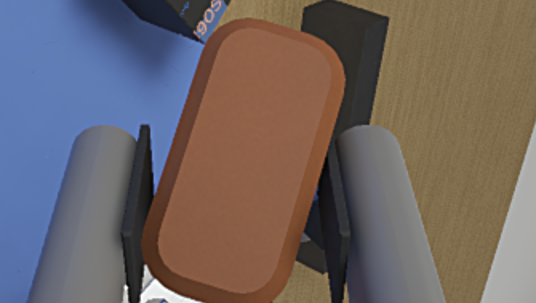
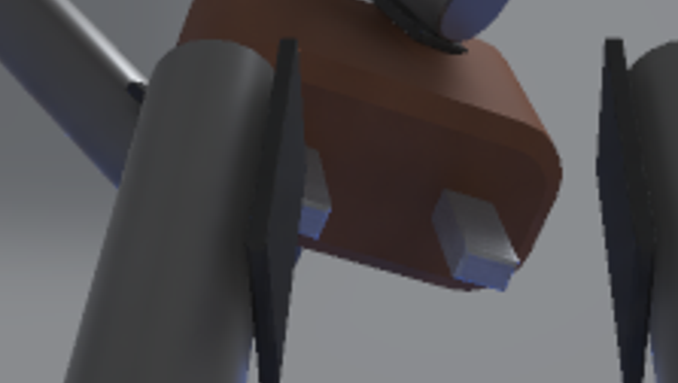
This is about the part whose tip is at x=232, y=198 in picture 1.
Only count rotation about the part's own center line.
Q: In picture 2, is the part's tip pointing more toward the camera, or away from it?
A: Toward
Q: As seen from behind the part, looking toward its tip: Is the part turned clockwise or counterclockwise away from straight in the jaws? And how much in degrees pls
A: Clockwise, 17°
